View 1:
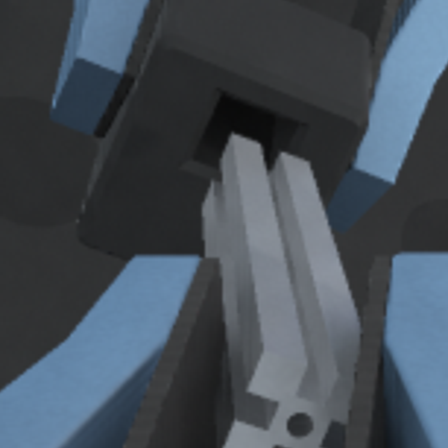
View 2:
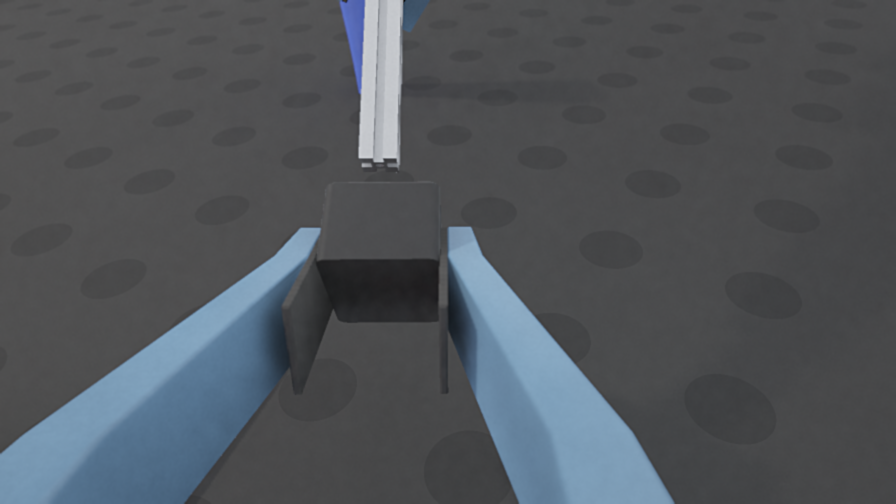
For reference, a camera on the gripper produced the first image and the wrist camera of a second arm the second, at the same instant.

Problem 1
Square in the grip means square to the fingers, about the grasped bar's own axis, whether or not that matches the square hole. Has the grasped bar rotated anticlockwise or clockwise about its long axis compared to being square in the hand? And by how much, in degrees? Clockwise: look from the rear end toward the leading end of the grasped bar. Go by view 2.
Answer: 24° clockwise

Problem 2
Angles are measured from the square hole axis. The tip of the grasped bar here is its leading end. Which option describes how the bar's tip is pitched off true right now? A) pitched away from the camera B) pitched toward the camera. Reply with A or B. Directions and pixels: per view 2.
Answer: A

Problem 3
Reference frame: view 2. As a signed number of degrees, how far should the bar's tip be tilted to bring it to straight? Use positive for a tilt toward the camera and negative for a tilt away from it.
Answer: +18°

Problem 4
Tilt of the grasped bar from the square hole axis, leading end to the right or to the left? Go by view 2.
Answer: right

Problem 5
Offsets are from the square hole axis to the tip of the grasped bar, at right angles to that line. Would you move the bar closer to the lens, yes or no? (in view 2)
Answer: No

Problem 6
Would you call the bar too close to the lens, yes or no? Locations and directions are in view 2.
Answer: Yes
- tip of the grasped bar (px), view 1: (255, 184)
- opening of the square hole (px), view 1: (244, 146)
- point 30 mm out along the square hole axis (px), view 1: (225, 278)
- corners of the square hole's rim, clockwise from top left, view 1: (220, 98), (298, 129), (266, 193), (190, 163)
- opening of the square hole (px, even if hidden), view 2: (383, 204)
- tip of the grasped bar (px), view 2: (379, 165)
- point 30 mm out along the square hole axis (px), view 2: (389, 121)
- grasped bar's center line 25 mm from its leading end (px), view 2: (382, 82)
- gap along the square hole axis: 12 mm
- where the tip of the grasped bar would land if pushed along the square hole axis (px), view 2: (377, 199)
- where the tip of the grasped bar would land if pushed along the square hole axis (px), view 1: (261, 137)

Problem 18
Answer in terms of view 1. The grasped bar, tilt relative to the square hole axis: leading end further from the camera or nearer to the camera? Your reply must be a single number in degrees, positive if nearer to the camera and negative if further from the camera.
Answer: -17
